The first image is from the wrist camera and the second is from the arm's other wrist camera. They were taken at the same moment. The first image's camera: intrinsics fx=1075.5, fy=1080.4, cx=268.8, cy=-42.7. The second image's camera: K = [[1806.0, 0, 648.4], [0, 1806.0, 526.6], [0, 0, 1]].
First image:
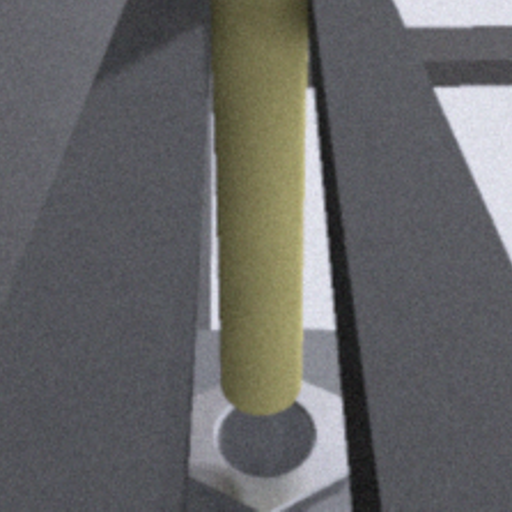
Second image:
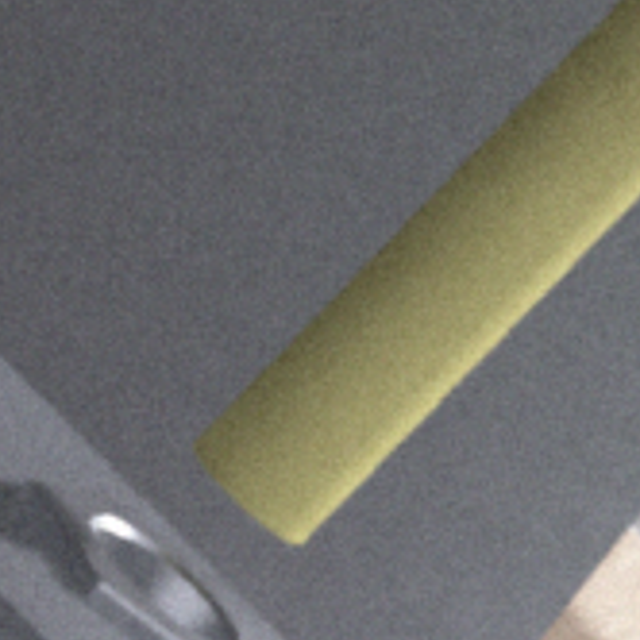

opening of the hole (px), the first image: [264, 433]
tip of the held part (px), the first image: [261, 382]
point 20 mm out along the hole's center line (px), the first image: [262, 324]
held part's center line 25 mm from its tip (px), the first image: [260, 235]
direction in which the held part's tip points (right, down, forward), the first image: [0.00, 0.90, 0.43]
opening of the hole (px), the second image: [167, 581]
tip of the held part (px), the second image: [247, 493]
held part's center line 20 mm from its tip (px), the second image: [429, 304]
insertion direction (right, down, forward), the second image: [-0.69, 0.72, 0.04]
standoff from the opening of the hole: 0.0090 m
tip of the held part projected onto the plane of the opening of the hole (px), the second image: [167, 578]
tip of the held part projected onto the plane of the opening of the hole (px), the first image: [262, 429]

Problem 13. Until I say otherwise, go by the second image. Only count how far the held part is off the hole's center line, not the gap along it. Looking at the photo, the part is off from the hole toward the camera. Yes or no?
No

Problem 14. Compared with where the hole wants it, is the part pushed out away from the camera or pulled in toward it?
Pushed out
